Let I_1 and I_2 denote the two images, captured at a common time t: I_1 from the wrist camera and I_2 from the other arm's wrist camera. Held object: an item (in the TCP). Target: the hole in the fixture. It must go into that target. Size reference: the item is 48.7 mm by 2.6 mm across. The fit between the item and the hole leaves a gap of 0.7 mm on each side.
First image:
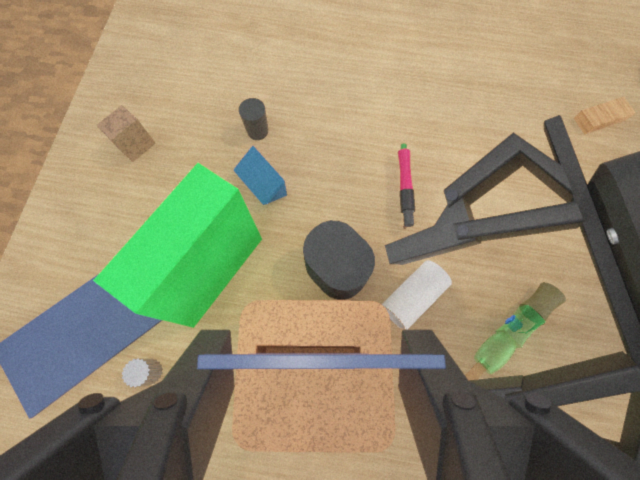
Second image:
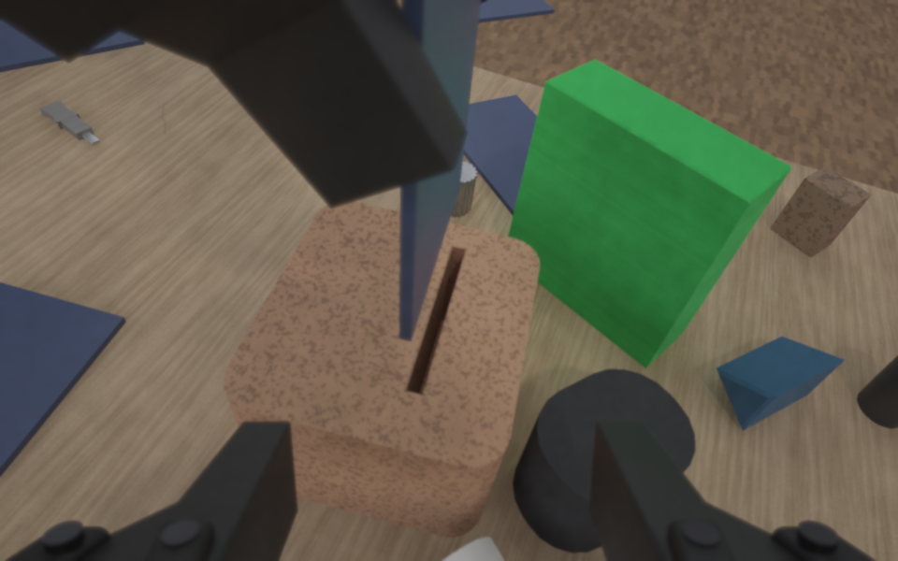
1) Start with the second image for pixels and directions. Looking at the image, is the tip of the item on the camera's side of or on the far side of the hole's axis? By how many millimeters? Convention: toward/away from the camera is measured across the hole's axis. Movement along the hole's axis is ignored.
Camera's side, 0.5 mm

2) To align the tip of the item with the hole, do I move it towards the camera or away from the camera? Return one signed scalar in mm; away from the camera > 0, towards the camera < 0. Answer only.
0.5

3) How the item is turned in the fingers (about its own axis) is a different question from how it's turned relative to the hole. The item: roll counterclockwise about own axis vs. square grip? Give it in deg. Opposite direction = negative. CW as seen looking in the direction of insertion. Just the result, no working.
0

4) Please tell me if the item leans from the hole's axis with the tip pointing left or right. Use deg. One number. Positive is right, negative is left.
1

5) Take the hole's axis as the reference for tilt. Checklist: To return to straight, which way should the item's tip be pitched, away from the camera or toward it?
The tip should be pitched 3° toward the camera.

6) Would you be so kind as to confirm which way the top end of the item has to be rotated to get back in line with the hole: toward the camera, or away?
Away

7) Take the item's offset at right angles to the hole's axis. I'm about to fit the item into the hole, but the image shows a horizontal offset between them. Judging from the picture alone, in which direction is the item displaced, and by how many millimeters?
Left, 3.3 mm.

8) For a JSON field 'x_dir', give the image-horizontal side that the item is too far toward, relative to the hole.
left
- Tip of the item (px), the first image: [309, 356]
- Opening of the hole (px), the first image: [308, 350]
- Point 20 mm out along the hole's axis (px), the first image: [306, 349]
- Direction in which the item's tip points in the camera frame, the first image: [-0.06, 0.29, 0.96]
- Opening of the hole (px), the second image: [439, 311]
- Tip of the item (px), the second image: [432, 255]
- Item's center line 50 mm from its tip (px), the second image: [447, 61]
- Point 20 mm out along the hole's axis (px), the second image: [446, 258]
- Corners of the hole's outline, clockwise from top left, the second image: [452, 245], [466, 248], [422, 393], [405, 389]
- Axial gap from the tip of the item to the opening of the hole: 20.9 mm
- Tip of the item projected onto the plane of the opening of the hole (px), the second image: [426, 311]
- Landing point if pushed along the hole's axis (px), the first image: [310, 357]

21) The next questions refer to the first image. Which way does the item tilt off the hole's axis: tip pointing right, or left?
Left

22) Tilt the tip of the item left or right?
Right
